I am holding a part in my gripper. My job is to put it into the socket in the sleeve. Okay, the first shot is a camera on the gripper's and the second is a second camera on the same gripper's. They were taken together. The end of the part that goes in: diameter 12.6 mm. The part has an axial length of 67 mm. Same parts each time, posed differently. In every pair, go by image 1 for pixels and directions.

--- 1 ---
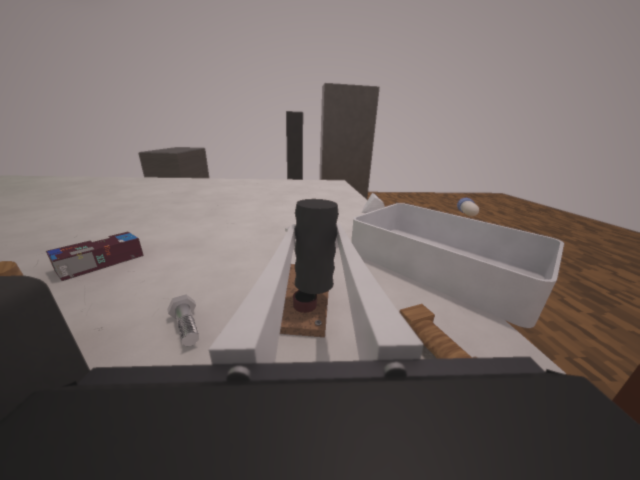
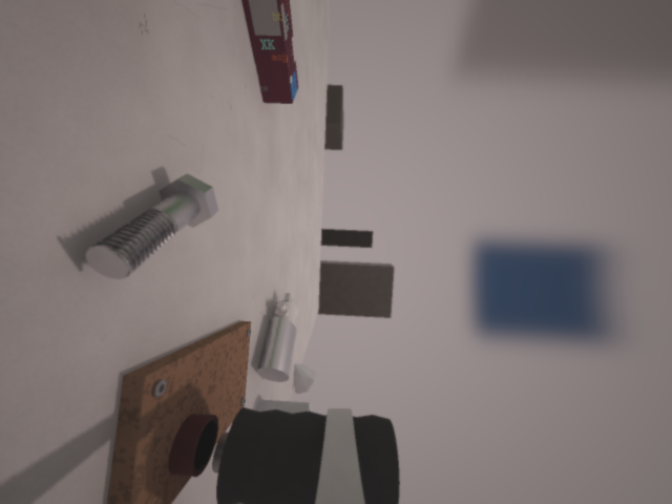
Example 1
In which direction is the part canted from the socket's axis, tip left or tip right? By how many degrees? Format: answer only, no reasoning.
left, 0.6°
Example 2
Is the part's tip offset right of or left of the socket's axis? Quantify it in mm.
right, 6.6 mm
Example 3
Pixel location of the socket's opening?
(305, 296)
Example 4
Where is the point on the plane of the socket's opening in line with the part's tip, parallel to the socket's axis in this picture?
(313, 292)
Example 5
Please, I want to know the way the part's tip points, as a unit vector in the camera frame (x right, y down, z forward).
[-0.05, 0.93, 0.36]

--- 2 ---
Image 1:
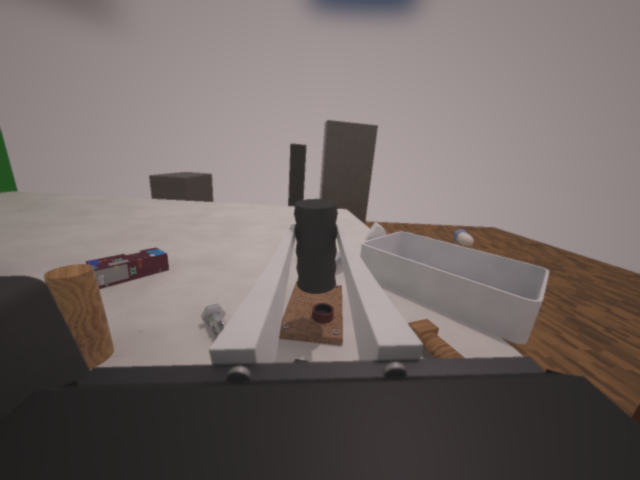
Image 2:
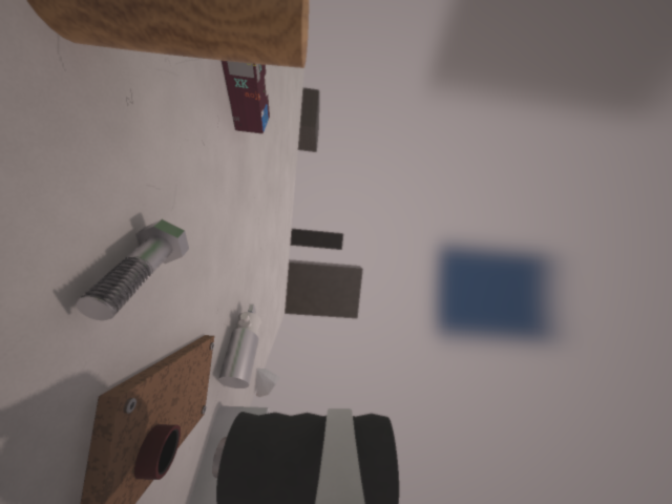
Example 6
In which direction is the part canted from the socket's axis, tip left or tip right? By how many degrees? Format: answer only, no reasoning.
right, 4.2°
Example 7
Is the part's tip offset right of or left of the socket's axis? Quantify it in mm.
left, 6.7 mm
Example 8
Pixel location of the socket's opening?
(323, 308)
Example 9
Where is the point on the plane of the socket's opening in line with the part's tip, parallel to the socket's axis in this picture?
(314, 316)
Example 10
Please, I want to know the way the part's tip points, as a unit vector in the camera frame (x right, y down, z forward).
[0.00, 0.93, 0.37]

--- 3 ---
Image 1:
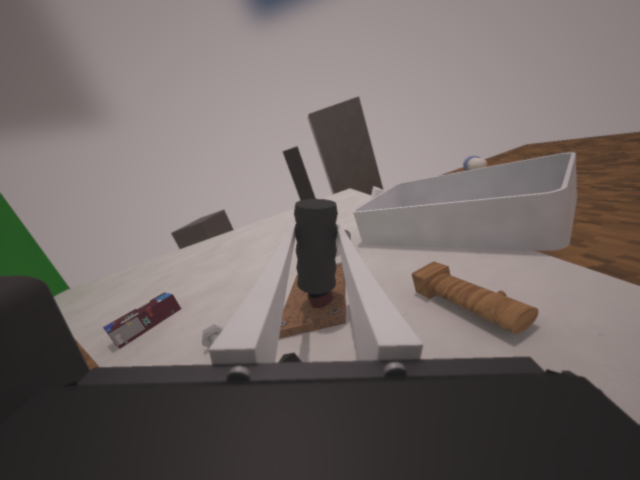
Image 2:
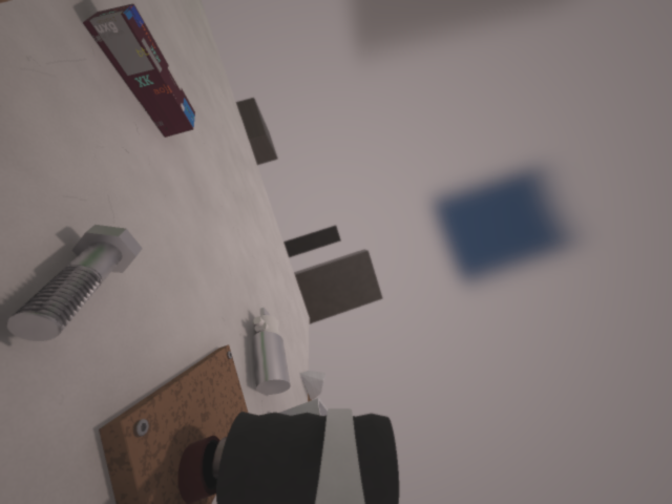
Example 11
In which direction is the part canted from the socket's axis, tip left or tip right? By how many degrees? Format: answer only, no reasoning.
left, 17.4°
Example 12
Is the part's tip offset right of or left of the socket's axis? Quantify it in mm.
left, 0.5 mm
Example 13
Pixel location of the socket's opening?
(318, 291)
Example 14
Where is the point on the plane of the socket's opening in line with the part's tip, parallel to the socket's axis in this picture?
(317, 291)
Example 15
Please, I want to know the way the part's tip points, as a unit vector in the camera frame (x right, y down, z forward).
[0.00, 0.93, 0.37]

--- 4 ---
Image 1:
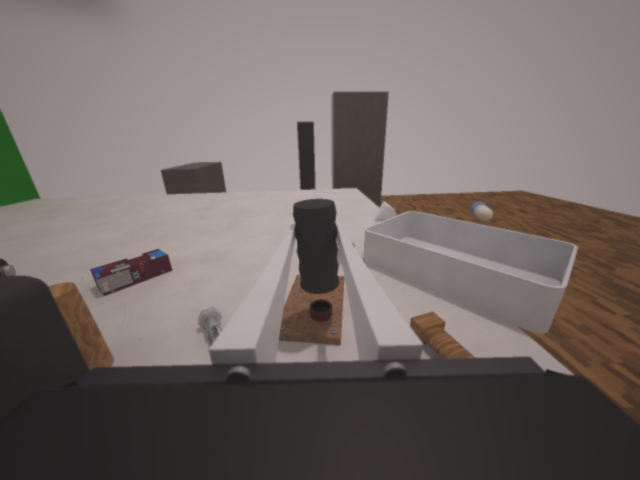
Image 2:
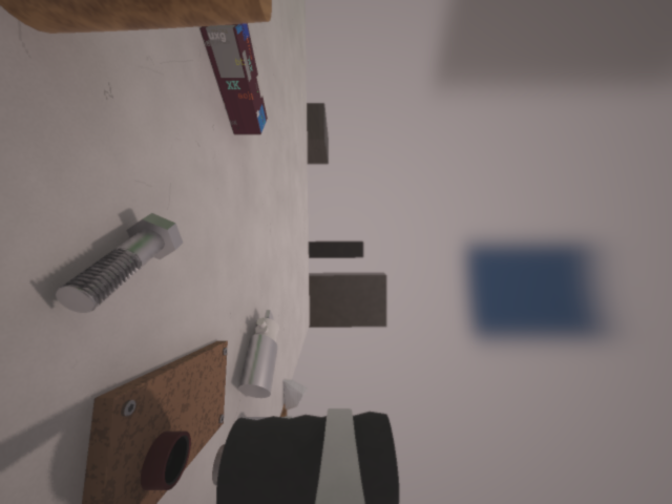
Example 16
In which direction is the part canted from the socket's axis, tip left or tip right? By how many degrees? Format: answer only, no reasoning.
right, 2.3°
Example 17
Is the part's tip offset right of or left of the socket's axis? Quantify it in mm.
left, 0.2 mm
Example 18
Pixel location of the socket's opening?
(320, 306)
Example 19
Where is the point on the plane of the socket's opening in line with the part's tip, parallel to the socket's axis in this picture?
(320, 308)
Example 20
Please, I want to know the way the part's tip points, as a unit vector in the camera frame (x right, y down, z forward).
[0.06, 0.93, 0.36]
